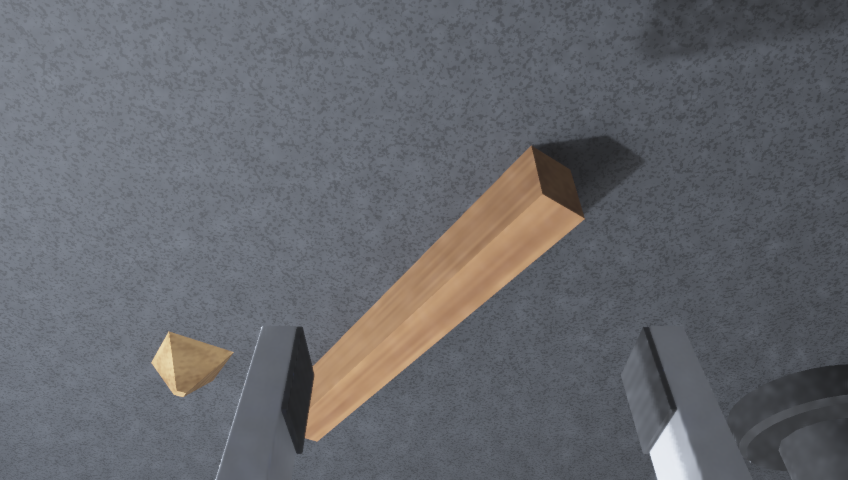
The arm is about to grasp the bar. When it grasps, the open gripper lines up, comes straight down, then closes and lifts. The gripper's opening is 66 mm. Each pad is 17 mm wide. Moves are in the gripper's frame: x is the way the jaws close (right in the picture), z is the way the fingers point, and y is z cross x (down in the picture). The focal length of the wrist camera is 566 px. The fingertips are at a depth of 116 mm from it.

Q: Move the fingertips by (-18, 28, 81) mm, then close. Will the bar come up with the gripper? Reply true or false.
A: false
